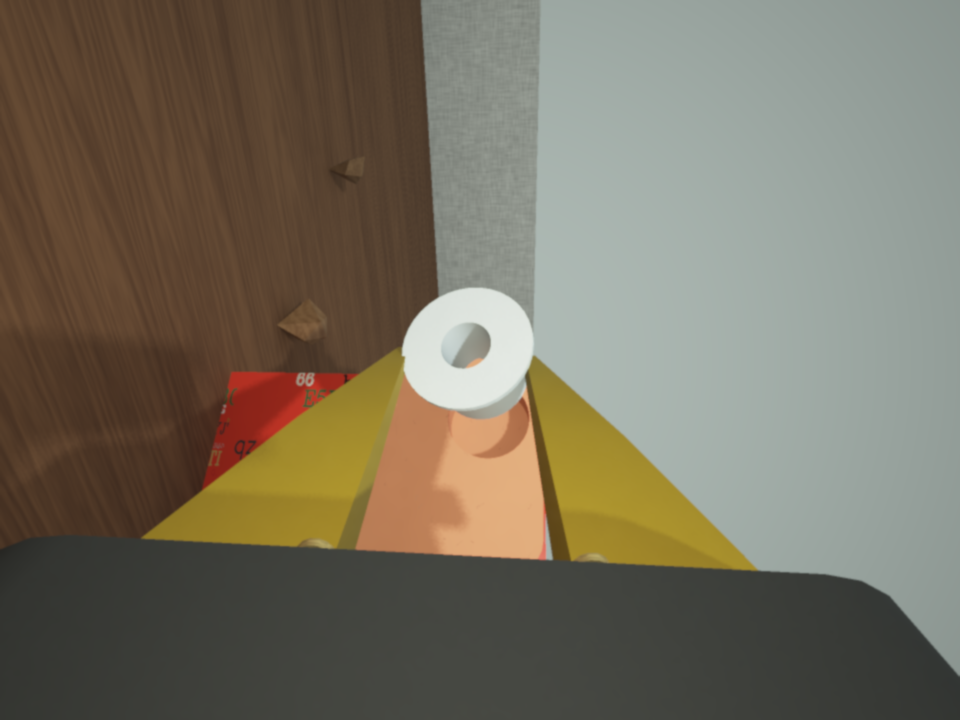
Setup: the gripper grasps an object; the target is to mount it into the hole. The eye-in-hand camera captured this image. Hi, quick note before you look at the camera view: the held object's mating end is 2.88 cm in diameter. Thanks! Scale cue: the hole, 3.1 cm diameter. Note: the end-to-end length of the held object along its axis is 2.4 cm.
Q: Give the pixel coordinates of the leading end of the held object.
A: (484, 377)
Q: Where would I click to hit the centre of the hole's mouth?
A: (488, 417)
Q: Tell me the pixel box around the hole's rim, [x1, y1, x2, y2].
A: [447, 380, 529, 458]
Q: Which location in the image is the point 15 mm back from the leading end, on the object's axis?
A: (473, 358)
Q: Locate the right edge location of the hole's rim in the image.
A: (528, 410)
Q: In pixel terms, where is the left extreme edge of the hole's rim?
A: (448, 425)
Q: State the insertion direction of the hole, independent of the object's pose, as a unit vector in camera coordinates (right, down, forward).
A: [0.07, 0.40, 0.91]
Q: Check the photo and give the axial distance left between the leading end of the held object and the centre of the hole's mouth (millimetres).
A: 30.9
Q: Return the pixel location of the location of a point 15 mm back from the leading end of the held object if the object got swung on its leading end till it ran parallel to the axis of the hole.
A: (480, 359)
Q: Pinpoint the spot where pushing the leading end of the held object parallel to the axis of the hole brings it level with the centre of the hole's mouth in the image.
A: (489, 407)
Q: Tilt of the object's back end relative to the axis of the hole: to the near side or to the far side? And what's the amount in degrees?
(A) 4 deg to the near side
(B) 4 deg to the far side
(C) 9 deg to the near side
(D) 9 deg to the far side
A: B
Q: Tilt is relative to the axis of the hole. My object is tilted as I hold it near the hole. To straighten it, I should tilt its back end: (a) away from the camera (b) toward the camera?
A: b
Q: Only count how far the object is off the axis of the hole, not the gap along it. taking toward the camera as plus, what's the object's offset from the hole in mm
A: -4.0 mm
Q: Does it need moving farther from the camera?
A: No.
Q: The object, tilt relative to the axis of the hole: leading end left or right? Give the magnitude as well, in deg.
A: 9 deg right
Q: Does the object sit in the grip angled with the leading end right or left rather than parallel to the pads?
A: right
